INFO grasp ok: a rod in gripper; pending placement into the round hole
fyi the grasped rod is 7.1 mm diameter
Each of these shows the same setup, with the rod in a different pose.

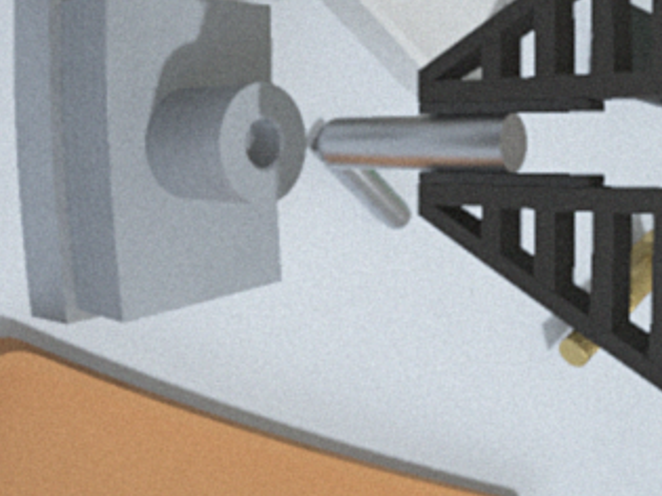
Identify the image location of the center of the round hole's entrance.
(265, 143)

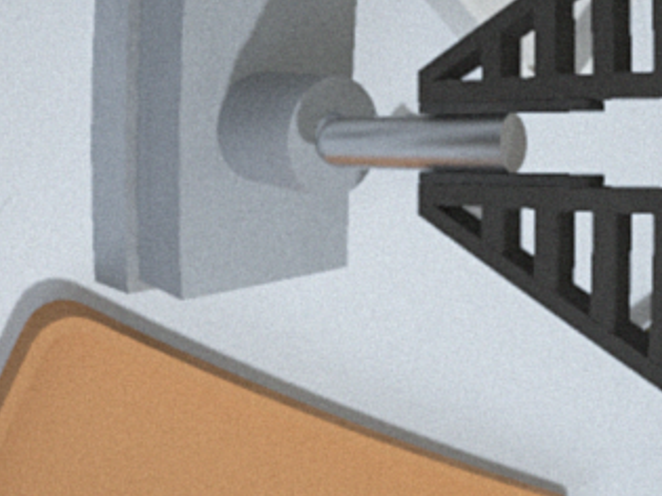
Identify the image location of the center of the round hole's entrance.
(336, 137)

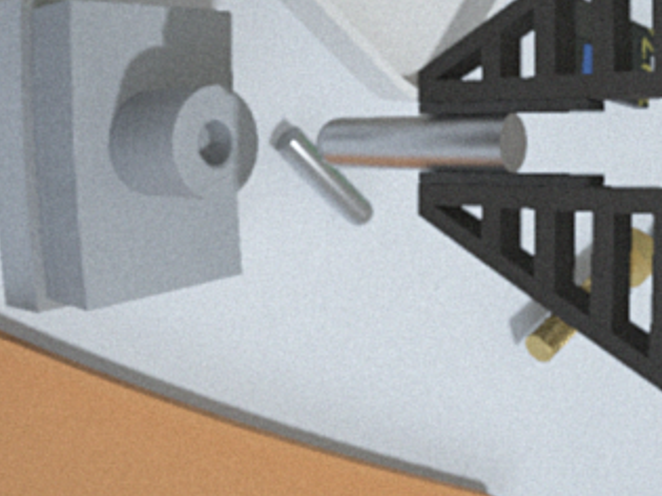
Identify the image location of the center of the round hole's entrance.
(217, 142)

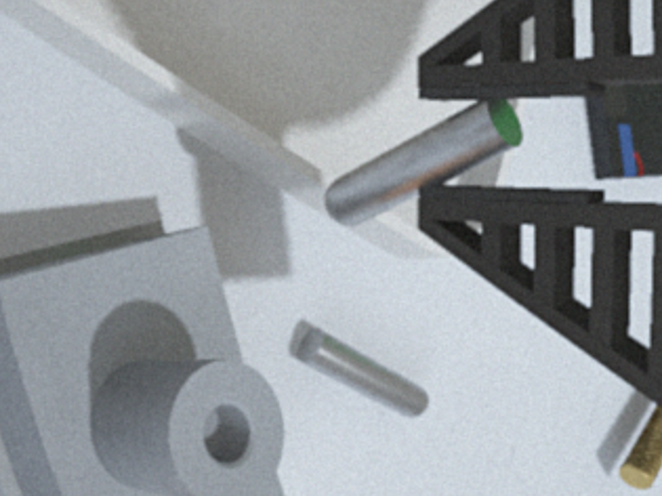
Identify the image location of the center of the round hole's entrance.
(230, 434)

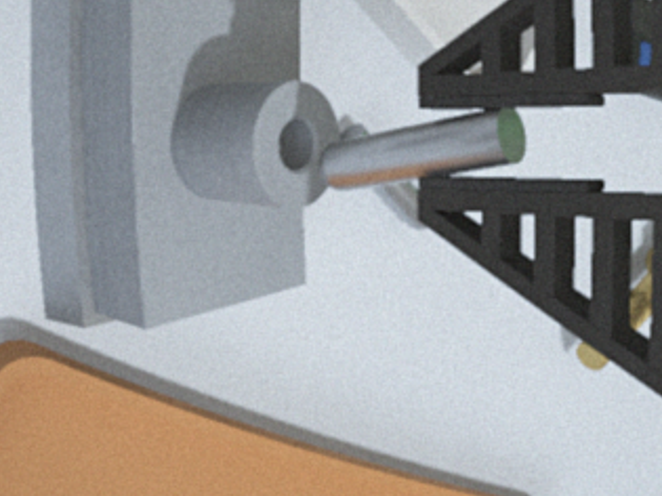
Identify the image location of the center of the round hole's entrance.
(298, 145)

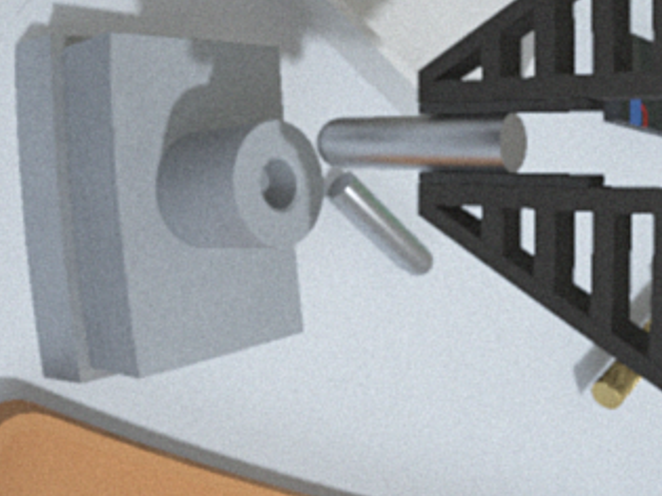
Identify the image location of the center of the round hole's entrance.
(281, 183)

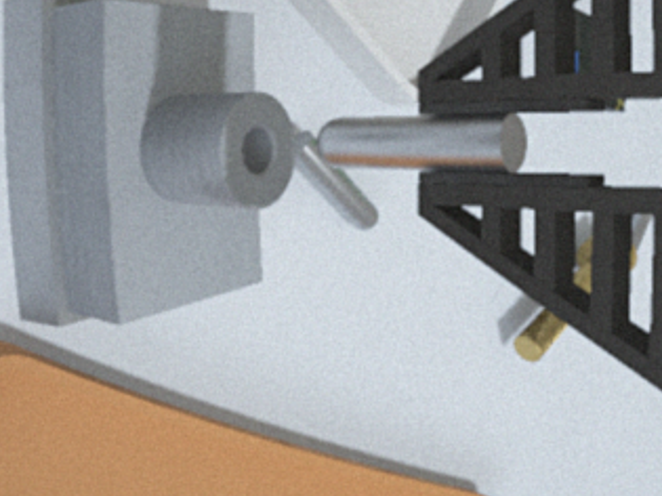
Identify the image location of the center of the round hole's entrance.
(260, 150)

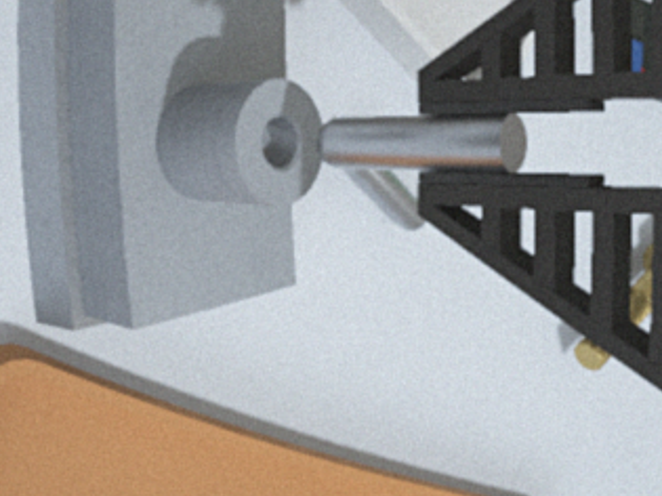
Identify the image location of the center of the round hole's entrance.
(282, 142)
